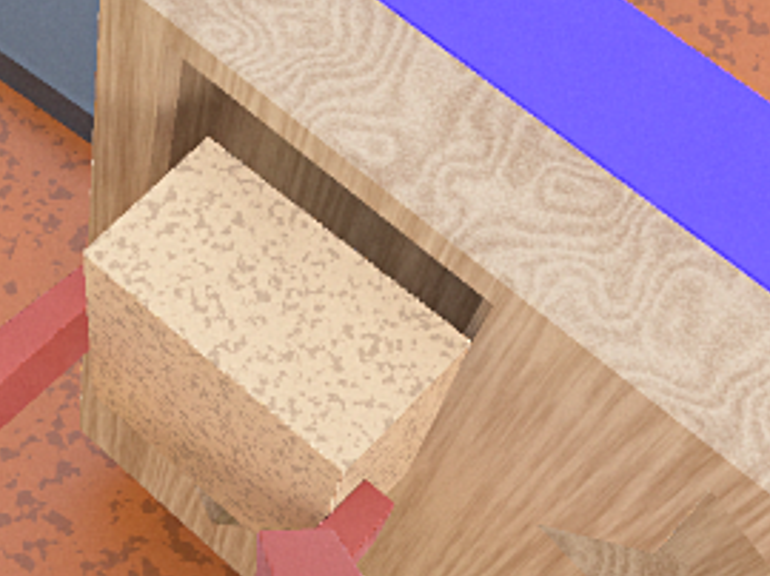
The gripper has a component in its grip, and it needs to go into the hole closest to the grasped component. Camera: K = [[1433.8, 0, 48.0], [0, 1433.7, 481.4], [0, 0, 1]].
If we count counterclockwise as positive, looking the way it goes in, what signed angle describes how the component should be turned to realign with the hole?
-2.0°

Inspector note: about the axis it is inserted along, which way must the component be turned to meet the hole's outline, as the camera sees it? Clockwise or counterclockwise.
clockwise

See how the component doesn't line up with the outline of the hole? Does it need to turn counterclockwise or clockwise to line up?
clockwise

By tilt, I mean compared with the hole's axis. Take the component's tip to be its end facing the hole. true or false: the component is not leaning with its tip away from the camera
true

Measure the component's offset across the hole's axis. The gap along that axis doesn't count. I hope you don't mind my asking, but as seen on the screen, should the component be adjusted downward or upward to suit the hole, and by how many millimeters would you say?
Upward, 7.0 mm
